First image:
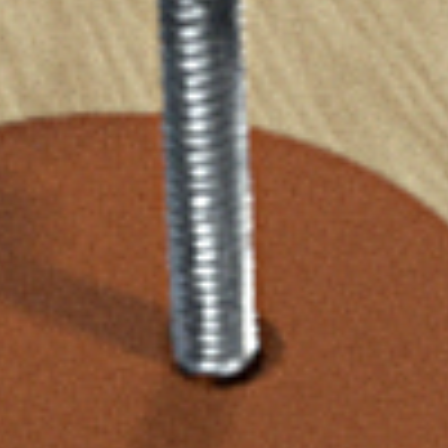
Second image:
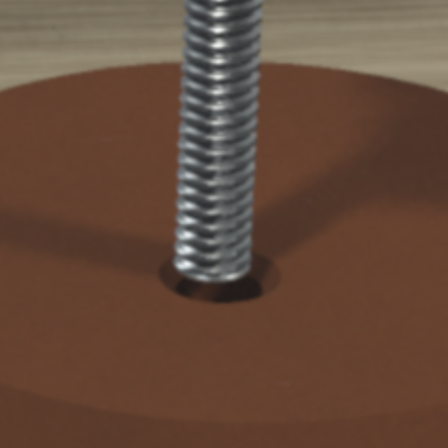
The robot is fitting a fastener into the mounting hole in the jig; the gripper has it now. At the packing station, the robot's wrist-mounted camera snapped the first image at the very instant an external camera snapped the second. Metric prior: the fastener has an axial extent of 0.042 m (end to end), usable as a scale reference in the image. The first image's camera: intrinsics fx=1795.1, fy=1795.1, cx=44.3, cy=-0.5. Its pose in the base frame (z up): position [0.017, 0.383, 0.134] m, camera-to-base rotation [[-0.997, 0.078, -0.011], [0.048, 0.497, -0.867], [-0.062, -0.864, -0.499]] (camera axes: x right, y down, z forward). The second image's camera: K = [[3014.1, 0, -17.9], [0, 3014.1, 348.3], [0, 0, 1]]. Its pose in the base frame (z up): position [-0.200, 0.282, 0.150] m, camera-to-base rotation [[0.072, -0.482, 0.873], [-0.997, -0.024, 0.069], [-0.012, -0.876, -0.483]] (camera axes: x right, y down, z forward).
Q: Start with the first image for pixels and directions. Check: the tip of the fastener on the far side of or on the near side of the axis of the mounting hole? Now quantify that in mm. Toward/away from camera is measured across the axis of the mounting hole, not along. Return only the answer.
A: near side, 0.7 mm
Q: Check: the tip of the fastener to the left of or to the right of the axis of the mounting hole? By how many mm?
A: left, 0.6 mm
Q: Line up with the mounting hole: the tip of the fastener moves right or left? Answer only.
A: right
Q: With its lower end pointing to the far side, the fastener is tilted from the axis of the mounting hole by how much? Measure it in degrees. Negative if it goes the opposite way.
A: -1
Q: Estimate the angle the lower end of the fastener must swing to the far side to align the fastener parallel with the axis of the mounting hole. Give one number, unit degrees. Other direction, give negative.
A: 1
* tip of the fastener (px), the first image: (212, 350)
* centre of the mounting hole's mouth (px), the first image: (221, 346)
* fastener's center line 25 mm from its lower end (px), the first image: (202, 63)
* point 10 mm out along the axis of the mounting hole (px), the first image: (219, 239)
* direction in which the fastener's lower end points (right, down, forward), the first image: [0.07, 0.87, 0.49]
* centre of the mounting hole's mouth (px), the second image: (219, 274)
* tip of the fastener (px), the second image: (212, 267)
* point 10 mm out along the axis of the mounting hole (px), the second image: (223, 155)
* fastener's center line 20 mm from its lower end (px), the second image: (222, 24)
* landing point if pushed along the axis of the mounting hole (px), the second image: (212, 270)
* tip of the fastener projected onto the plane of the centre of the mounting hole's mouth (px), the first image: (212, 352)
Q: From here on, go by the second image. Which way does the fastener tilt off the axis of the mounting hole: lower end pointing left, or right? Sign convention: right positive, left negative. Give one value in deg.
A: -1
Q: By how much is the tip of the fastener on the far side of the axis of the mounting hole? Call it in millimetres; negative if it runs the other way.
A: 0.7
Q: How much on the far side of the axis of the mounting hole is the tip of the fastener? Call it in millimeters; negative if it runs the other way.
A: 0.7
